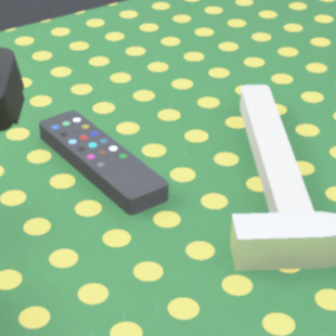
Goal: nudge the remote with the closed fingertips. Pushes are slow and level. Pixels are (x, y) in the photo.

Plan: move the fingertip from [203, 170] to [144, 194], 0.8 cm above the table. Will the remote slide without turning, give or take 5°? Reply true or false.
false
